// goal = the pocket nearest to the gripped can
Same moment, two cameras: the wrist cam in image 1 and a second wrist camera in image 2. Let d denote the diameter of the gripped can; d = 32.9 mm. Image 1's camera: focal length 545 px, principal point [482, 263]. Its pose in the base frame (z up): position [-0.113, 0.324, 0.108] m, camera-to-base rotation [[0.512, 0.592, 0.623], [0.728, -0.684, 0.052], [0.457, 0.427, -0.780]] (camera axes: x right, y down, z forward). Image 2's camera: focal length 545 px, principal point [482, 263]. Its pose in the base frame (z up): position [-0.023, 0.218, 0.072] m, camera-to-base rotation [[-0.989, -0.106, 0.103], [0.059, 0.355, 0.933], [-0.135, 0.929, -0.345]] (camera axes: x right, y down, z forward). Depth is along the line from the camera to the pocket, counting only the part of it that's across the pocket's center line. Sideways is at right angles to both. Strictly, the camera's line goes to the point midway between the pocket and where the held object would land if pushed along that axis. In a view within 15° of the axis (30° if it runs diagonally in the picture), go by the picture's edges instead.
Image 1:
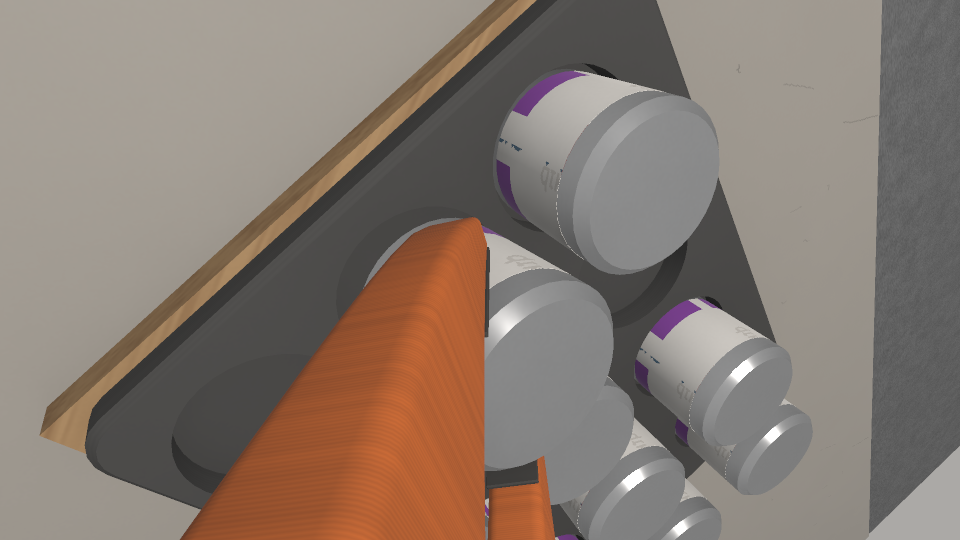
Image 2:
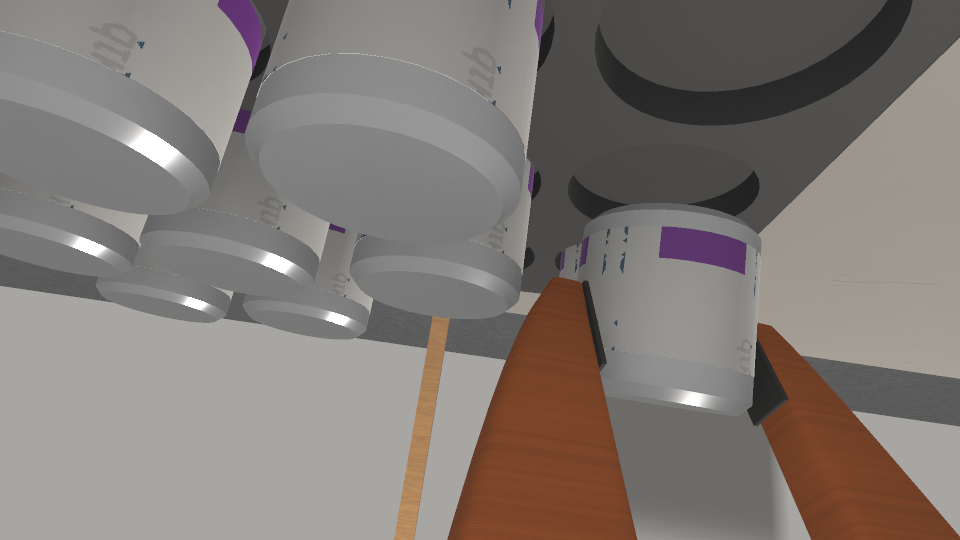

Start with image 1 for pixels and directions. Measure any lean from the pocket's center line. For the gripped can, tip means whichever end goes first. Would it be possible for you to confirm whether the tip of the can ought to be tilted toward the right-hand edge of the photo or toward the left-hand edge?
It ought to be tilted toward the right-hand edge.

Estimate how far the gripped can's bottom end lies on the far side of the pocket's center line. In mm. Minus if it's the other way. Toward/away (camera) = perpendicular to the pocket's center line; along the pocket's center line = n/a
-2.5
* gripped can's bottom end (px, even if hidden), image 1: [433, 295]
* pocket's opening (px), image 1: [423, 288]
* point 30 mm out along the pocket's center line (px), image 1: [491, 372]
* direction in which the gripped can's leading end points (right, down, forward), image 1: [-0.56, -0.37, 0.74]
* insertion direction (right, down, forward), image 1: [-0.46, -0.43, 0.78]
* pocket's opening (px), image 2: [658, 194]
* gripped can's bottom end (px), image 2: [669, 230]
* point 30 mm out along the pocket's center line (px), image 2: [654, 340]
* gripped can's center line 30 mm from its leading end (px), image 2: [653, 382]
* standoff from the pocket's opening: 7.2 mm
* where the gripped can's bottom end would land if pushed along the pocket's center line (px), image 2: [669, 198]
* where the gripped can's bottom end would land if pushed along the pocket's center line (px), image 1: [420, 278]

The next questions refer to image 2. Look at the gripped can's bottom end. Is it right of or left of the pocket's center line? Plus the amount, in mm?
right, 2.1 mm

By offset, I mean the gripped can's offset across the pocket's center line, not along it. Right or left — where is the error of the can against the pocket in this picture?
Right
